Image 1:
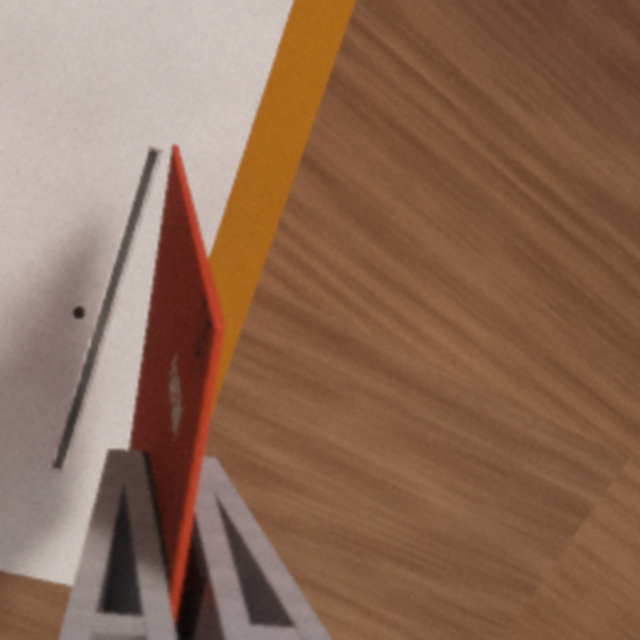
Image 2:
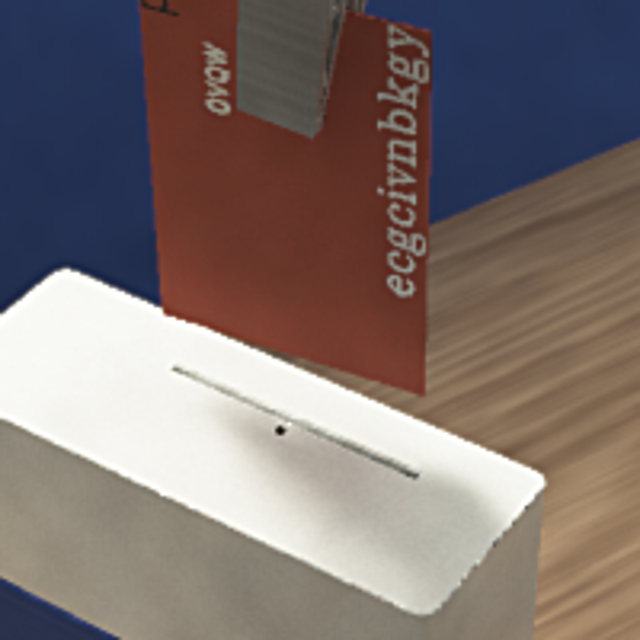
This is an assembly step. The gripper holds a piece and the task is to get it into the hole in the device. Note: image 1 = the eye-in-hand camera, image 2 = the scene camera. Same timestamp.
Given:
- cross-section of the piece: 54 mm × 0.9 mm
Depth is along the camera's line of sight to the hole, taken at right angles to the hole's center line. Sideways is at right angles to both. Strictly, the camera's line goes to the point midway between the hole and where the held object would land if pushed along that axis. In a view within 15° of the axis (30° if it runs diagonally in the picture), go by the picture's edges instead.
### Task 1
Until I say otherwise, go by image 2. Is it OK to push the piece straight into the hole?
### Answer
Not yet. Tilt the piece's tail end 7 degrees away from the camera, pivoting on its tip. Twist it 9 degrees clockwise, as seen from its tail end. Shift the piece 6.2 mm towards the camera. Then push it straight in.
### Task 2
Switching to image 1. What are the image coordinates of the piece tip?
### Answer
(149, 324)
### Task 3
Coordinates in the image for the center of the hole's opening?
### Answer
(103, 318)
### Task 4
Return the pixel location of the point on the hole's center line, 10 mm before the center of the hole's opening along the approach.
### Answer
(110, 337)
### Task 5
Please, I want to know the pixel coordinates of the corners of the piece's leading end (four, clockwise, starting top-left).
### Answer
(170, 153), (176, 154), (130, 476), (124, 476)
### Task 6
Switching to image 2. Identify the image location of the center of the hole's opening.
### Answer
(292, 419)
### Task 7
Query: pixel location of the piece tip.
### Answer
(291, 354)
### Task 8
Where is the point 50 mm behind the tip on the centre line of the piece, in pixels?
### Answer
(285, 155)
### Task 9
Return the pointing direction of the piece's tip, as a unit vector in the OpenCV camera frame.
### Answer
[0.04, 0.77, 0.63]
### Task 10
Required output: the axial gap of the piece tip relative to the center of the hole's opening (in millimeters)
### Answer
10.7 mm
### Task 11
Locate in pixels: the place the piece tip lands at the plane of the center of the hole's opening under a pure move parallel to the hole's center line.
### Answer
(291, 398)
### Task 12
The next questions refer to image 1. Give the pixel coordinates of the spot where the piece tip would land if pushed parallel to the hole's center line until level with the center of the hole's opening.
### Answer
(140, 304)
